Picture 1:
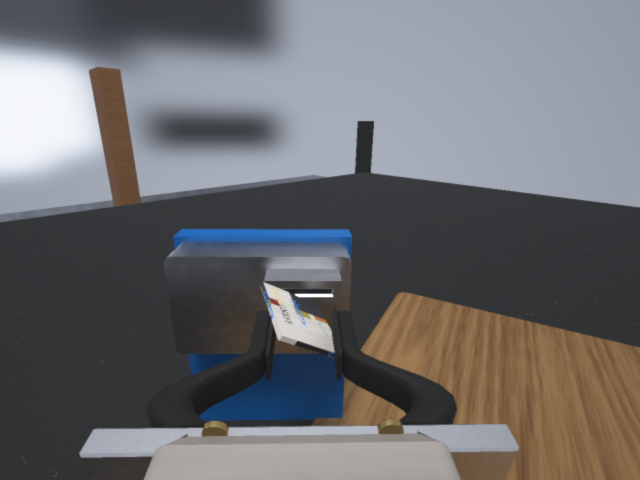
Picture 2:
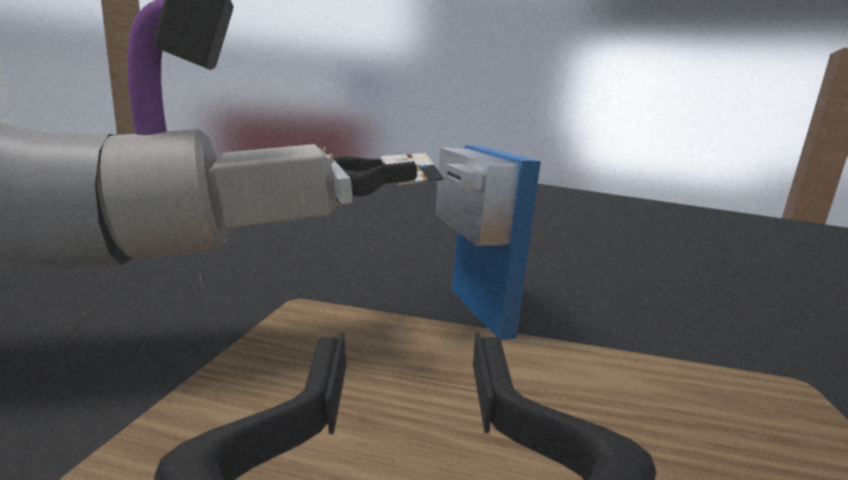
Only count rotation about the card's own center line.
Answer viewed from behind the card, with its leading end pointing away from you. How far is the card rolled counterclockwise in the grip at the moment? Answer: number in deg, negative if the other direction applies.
-32
